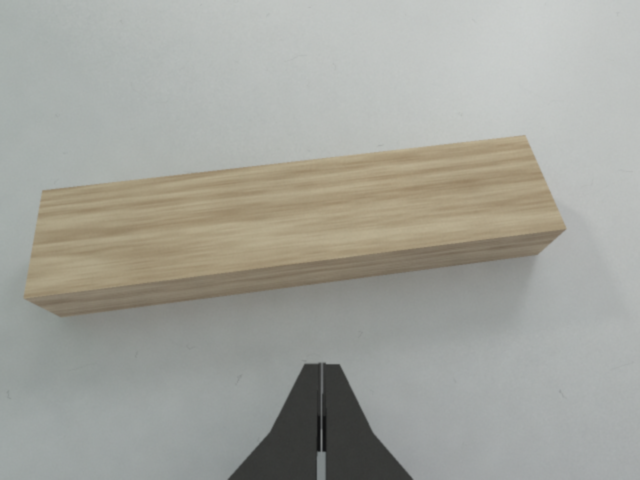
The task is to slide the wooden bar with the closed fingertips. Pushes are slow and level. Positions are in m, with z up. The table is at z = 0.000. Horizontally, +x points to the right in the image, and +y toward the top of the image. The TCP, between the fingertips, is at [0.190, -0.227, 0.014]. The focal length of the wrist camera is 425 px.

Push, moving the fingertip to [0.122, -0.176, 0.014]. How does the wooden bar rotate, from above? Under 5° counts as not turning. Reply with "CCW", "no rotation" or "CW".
CW

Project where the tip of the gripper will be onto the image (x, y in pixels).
[115, 216]

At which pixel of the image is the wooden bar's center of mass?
[299, 223]

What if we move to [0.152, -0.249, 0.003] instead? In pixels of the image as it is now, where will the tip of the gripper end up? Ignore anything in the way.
[185, 465]
